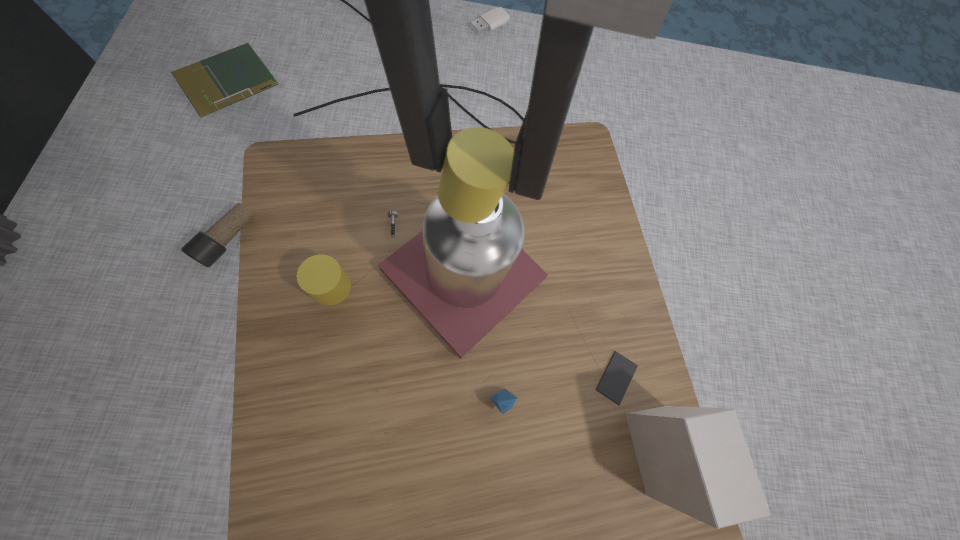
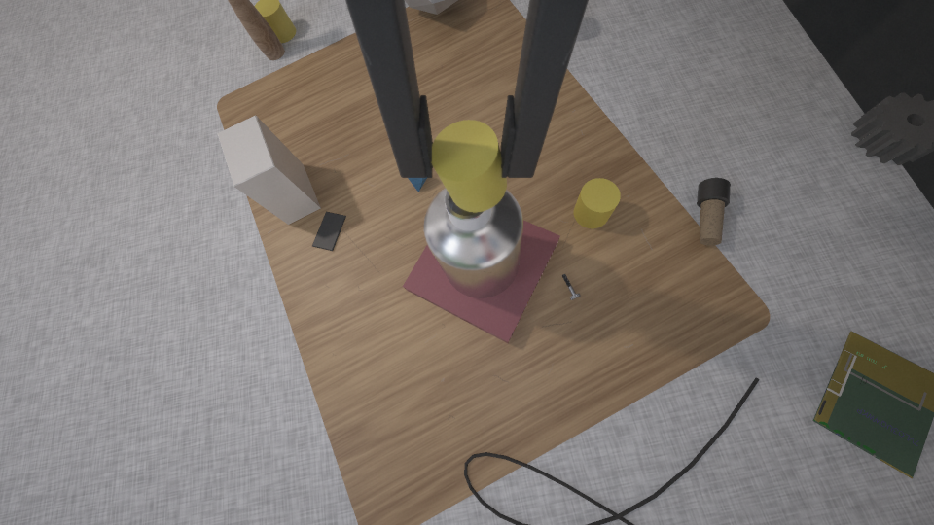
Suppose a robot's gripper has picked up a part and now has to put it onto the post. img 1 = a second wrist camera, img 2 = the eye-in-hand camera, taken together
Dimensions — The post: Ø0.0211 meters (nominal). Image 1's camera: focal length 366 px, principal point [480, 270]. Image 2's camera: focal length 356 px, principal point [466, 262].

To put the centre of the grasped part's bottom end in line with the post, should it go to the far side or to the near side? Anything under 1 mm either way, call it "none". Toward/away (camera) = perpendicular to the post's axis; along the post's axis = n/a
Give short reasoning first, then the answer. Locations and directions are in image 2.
Image 2: leading end at [478, 185], post at [467, 198]
Image 1: leading end at [467, 196], post at [480, 202]
Let g be the gap along the axis, d the offset away from image 2's camera, and s the offset to the right in image 2
s ≈ 5.7 mm
In image 2 it looks 4.3 mm out along the axis: 0.48 g + 0.88 d - 0.03 s = 4.3
In image 1 it looks 1.3 mm out along the axis: 0.5 g - 0.86 d - 0.03 s = 1.3
Solving: g = 6.0 mm, d = 1.8 mm
Answer: Near side

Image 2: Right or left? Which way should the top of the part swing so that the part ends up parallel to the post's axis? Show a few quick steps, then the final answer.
Leading end at [478, 185]
20 mm back along its center line: [468, 160]
If it were straight, that would be at [474, 158]
The difference has a component of 6.2 px left
At about 2.63 px/mm, that's 6.2 / 2.63 = 2.4 mm
Its top leans asin(2.4 / 20) = 7° that way, so its leading end points right
Answer: Right
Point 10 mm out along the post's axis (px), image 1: [482, 190]
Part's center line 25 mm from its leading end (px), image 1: [481, 161]
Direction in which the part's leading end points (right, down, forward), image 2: [0.22, 0.27, 0.94]
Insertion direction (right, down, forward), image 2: [0.11, 0.31, 0.95]
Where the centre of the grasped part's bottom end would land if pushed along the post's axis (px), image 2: [479, 192]
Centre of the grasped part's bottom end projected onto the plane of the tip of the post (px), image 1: [466, 203]

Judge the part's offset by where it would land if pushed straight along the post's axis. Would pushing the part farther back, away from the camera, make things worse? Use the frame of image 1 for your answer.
No
